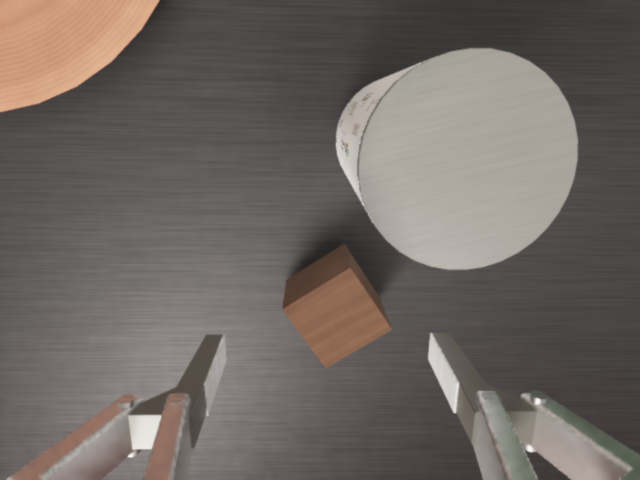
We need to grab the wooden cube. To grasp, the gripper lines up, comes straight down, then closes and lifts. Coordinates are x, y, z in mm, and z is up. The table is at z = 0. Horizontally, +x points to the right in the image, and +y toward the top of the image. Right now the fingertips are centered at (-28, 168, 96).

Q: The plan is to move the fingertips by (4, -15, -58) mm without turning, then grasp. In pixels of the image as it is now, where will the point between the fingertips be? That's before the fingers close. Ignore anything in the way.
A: (331, 315)

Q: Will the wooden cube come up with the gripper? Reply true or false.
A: true
